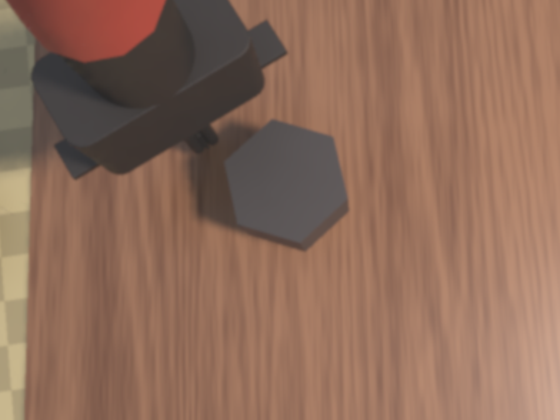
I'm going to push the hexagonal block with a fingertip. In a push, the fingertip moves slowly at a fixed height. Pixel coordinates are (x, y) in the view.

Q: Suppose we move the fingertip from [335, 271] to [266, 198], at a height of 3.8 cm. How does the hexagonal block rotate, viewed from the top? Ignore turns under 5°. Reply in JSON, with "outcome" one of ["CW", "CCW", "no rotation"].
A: {"outcome": "CW"}
